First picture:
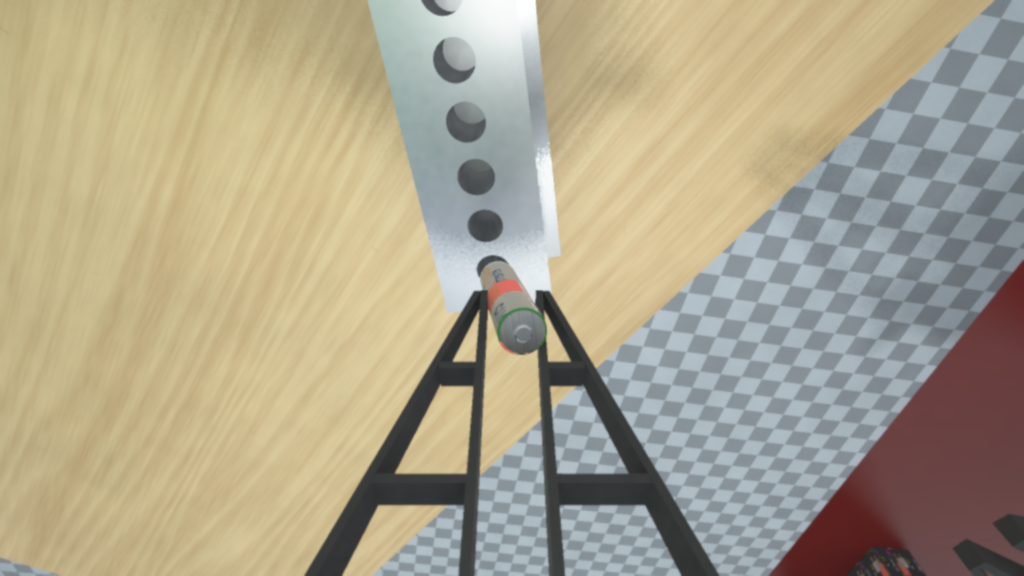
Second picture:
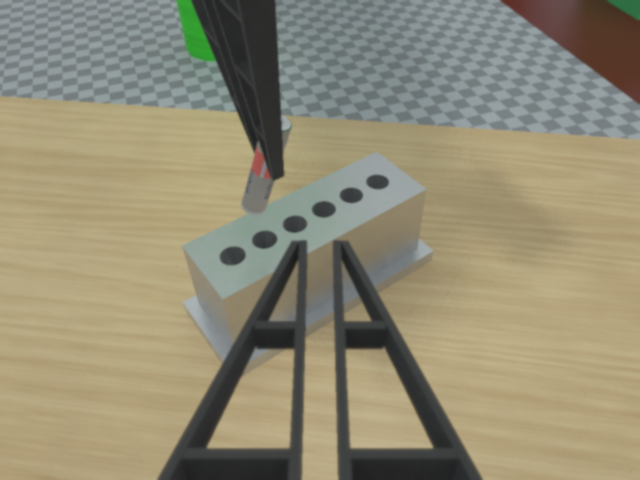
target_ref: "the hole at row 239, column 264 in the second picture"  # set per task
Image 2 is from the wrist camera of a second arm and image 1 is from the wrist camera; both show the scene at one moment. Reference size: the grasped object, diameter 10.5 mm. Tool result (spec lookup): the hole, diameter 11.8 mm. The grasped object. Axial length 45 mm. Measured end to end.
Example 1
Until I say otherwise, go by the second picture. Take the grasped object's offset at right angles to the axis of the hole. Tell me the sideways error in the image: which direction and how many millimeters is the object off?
Left, 2.9 mm
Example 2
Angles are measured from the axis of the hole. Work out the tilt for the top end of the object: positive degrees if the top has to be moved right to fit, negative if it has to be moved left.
-17.9°
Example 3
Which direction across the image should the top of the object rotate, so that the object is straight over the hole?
Left
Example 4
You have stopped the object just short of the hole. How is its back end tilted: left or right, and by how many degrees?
Right, 17.9°
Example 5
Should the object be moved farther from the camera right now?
Yes
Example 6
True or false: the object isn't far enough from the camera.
True
